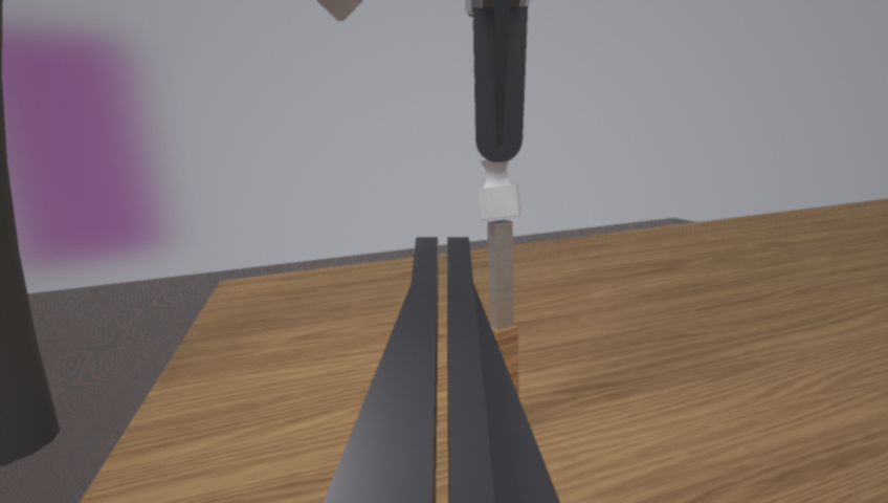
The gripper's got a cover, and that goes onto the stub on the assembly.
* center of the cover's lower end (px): [501, 216]

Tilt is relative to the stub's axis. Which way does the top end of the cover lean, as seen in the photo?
Left

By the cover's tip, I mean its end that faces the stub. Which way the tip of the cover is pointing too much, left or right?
It points too much to the right.
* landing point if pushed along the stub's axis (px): [501, 222]
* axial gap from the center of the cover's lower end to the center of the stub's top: 2.8 mm
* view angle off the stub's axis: 80°

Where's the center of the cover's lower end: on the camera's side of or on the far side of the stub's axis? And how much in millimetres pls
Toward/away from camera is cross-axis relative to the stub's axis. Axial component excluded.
Hard to tell from this view: probably between 8.0 mm to the camera's side and 6.0 mm to the far side. I'd look again from closer, or from another side.
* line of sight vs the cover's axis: 87°
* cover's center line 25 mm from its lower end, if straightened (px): [500, 170]

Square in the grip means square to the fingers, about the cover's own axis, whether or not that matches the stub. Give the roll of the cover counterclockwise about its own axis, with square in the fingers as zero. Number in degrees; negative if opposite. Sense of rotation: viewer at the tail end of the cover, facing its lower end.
-8

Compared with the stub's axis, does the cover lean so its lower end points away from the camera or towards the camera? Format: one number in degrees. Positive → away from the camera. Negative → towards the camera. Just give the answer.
-6

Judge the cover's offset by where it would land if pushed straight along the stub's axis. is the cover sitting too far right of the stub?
yes
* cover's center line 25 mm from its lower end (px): [496, 170]

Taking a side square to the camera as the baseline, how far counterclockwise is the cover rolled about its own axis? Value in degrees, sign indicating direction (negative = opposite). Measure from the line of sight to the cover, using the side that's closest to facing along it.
-5

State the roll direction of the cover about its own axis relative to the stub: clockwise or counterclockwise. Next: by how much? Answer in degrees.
clockwise, 39°
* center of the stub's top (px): [499, 221]
